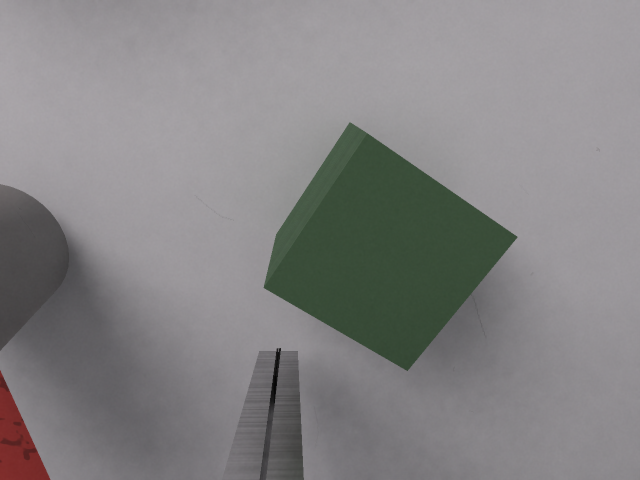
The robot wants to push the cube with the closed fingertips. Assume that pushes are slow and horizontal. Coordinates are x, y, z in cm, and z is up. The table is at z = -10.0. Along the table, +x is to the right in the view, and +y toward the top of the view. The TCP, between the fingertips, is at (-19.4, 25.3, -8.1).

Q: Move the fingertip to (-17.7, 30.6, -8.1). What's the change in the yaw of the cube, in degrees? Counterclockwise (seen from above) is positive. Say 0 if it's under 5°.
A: -36

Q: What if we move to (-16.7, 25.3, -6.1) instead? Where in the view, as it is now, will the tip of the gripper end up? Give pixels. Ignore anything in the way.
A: (364, 402)

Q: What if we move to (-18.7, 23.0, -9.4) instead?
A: (300, 394)
